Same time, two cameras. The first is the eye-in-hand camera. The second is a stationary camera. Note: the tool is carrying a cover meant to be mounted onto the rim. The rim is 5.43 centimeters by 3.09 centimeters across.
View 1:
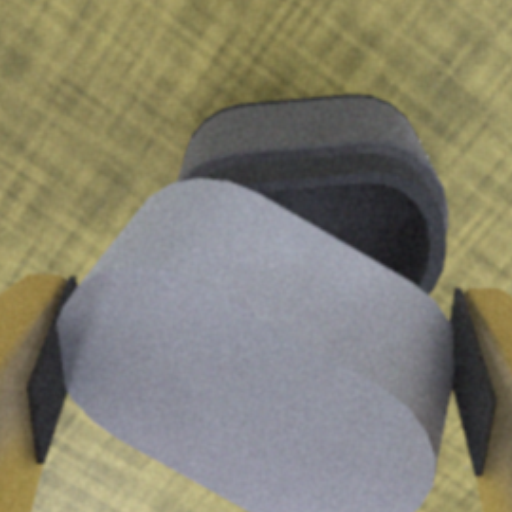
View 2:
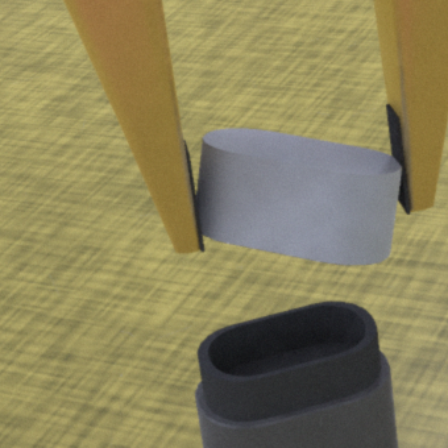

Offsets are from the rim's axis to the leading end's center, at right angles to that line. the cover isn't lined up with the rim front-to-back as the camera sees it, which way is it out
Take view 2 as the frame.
forward, toward the camera
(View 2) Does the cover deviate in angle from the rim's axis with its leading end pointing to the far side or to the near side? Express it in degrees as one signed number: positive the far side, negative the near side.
-13
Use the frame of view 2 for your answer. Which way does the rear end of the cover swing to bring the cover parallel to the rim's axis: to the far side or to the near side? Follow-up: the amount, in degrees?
Near side, 13°
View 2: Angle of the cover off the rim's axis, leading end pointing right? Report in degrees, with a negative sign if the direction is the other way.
-14
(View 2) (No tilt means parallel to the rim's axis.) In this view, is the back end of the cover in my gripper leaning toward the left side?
No
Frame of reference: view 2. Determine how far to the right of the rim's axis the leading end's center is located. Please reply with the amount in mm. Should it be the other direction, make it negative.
5.0
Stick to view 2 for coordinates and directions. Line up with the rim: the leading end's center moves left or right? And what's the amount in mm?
Left, 5.0 mm
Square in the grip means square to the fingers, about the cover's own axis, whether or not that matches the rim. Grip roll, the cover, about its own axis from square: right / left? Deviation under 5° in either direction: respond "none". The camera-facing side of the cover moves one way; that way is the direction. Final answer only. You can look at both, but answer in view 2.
Left
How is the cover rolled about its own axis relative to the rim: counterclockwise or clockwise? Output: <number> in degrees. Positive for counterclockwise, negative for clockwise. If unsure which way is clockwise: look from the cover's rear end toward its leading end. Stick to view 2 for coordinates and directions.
-32
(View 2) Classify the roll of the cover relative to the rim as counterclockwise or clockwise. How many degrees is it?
Clockwise, 32°
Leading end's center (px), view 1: [287, 312]
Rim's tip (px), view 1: [308, 254]
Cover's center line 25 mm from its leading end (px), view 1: [242, 410]
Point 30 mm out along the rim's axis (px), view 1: [314, 317]
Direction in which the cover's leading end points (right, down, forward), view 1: [0.26, -0.57, 0.78]
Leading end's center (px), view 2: [291, 238]
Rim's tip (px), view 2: [287, 339]
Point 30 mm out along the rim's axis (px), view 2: [275, 253]
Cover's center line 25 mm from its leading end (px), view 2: [301, 154]
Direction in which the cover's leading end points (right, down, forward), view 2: [-0.11, 0.97, 0.20]
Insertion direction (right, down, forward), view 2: [0.11, 0.90, 0.41]
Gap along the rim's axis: 36.0 mm
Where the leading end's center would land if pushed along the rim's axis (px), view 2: [304, 343]
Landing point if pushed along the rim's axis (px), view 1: [286, 236]
